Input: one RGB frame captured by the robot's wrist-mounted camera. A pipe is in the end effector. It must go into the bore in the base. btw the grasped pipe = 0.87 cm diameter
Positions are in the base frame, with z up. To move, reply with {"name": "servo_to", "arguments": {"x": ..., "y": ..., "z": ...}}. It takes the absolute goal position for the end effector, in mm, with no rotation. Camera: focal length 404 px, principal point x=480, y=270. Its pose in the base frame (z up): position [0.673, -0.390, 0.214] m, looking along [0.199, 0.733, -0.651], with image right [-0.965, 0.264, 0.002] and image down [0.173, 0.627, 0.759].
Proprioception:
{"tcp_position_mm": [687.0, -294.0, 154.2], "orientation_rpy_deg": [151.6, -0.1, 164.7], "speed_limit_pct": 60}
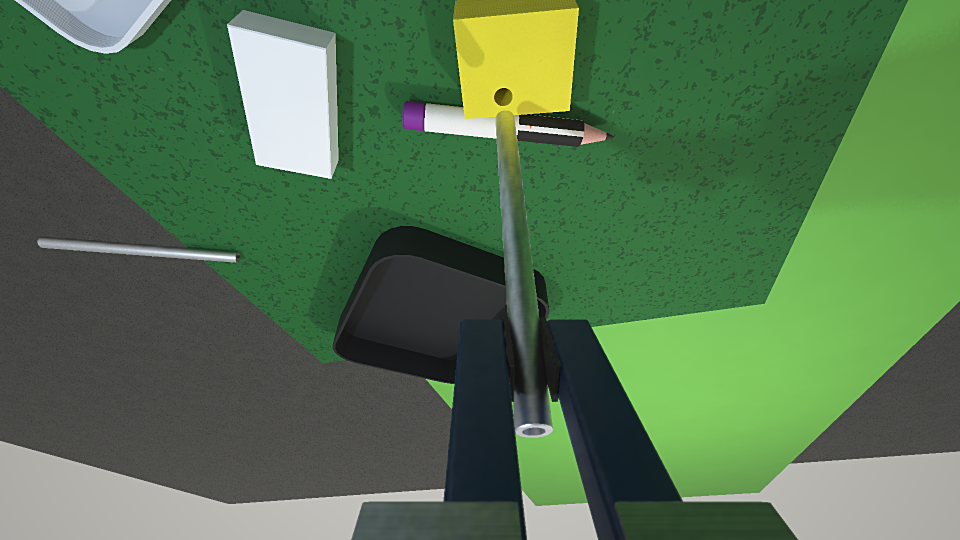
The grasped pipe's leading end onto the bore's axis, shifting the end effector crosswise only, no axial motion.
{"name": "servo_to", "arguments": {"x": 686.9, "y": -294.0, "z": 154.2}}
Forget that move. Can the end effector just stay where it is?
{"name": "servo_to", "arguments": {"x": 687.0, "y": -294.0, "z": 154.2}}
